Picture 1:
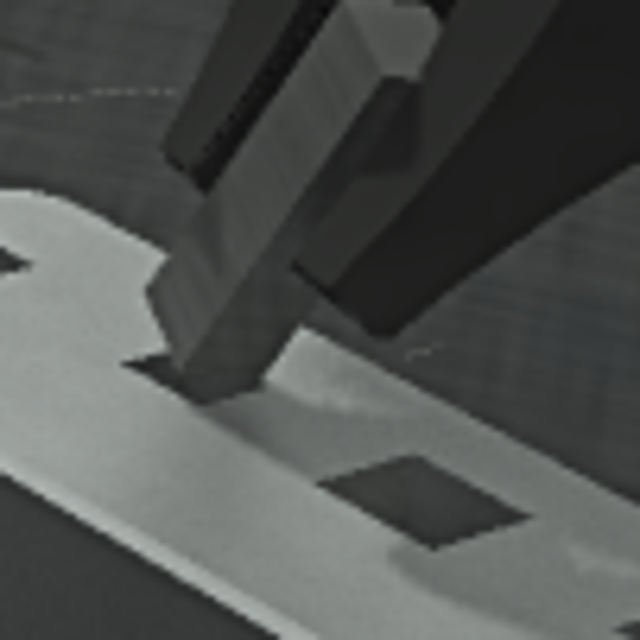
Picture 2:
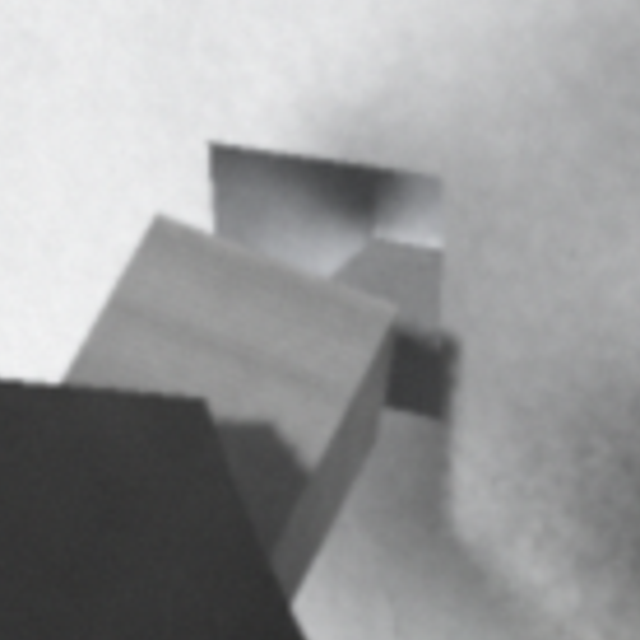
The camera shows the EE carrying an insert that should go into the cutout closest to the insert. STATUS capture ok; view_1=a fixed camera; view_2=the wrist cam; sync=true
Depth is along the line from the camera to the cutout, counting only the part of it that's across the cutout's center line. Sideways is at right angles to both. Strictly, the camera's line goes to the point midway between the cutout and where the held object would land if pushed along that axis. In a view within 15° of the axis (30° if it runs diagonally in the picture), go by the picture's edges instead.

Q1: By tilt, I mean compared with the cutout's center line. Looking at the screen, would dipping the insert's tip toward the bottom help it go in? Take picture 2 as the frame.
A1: Yes
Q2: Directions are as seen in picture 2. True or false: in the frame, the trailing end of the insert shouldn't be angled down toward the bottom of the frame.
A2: True
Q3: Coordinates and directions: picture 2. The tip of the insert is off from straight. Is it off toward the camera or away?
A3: toward
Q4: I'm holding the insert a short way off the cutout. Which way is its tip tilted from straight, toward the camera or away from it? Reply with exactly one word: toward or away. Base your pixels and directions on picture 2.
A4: toward
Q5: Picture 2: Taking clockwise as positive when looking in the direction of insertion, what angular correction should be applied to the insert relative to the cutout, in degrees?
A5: -18°
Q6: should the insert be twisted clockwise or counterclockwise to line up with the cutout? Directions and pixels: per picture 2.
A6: counterclockwise
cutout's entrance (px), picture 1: [195, 374]
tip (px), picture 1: [202, 335]
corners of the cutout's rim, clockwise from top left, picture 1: [120, 363], [192, 343], [271, 386], [199, 407]
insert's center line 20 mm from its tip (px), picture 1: [295, 201]
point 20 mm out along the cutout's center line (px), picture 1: [224, 189]
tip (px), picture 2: [272, 329]
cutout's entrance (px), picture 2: [324, 281]
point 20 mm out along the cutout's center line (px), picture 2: [53, 520]
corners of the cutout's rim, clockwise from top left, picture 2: [207, 140], [443, 176], [439, 420], [222, 370]
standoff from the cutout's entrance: 4.3 mm
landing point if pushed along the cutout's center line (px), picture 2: [324, 283]
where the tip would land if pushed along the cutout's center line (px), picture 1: [196, 375]
